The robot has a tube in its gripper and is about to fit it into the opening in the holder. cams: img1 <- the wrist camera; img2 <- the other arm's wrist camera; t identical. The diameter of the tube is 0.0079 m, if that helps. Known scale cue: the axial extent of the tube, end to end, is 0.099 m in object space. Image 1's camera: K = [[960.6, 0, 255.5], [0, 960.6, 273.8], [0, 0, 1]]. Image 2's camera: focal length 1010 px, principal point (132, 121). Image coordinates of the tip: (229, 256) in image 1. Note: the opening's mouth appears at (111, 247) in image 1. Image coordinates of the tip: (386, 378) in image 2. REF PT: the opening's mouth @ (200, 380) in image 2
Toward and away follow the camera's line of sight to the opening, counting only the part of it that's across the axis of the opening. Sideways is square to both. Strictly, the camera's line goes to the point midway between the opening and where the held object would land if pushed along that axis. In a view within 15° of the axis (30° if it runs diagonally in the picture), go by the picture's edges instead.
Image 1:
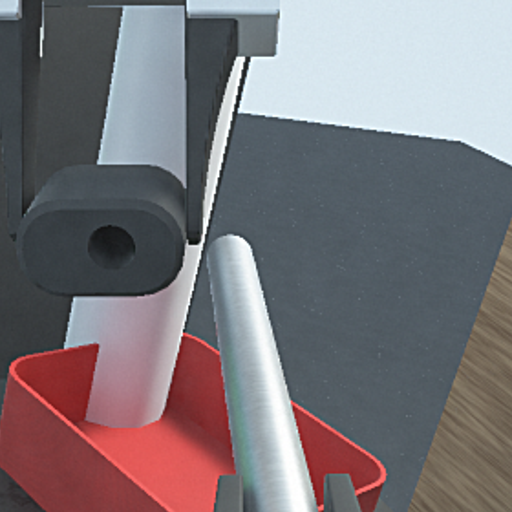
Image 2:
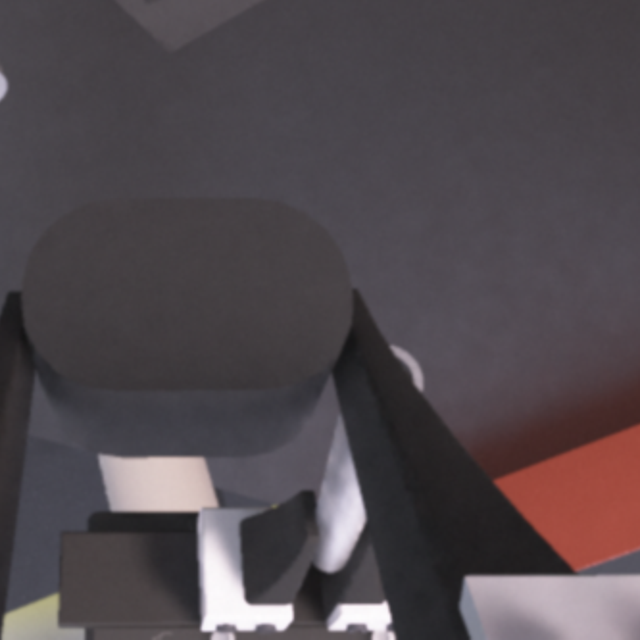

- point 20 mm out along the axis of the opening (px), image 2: (193, 434)
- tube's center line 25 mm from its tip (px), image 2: (364, 442)
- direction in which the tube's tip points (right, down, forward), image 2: [-0.10, -0.54, -0.83]
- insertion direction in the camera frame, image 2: [-0.01, -0.55, -0.84]
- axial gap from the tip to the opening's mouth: 0.0025 m
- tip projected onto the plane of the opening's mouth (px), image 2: (390, 371)
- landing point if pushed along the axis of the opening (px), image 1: (229, 251)
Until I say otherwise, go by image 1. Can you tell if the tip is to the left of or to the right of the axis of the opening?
right
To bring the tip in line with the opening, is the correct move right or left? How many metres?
0.0203 m left
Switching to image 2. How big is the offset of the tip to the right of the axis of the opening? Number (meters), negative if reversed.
0.0184
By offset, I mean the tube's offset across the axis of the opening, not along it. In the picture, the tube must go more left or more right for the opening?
More left
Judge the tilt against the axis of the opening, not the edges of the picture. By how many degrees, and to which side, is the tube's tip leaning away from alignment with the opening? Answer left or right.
4 degrees, left
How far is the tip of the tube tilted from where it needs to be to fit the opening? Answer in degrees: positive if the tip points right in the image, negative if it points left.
-4°
